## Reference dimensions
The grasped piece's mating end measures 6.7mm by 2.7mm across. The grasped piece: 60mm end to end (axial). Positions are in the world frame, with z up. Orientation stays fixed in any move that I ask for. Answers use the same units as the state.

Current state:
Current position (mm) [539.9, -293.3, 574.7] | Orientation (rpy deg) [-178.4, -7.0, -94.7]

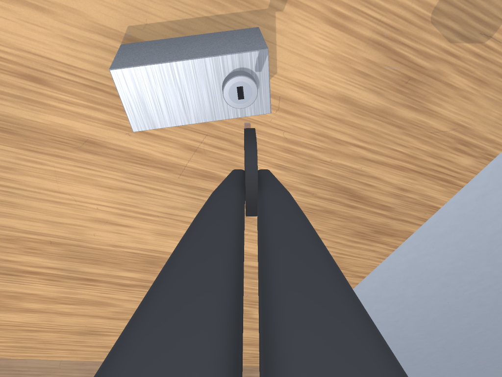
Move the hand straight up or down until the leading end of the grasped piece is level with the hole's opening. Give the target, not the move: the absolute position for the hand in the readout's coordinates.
[539.9, -293.3, 543.3]
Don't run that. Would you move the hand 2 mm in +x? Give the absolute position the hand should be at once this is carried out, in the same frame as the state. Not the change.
[541.9, -293.3, 574.7]
